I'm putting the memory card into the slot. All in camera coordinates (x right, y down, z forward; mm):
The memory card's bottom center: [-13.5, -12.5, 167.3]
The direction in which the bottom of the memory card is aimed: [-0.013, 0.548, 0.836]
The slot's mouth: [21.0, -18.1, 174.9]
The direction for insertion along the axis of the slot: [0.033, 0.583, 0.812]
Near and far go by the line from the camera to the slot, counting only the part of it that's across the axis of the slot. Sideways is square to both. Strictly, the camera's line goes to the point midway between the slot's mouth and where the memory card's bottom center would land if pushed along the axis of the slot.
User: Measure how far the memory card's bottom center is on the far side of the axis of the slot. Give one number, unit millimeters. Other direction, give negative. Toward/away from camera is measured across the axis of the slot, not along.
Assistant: -8.8
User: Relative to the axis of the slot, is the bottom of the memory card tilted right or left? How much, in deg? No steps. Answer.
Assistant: left, 3°
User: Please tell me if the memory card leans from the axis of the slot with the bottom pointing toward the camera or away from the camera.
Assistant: away
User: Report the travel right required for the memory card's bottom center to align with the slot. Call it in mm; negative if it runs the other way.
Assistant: 34.5
